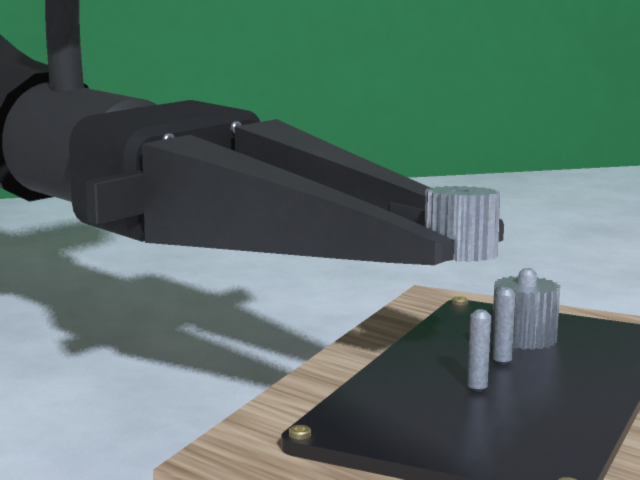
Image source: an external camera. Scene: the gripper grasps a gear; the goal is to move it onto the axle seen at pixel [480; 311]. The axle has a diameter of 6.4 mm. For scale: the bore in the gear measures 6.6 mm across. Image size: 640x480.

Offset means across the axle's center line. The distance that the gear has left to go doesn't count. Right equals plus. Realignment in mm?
7 mm
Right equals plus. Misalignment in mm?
-7 mm
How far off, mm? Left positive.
7 mm
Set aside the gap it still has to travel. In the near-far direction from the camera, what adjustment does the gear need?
Move it nearer the camera.
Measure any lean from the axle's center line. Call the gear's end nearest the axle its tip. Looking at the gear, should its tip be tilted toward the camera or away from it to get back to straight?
away
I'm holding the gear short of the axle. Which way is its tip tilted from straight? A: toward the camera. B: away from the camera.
A
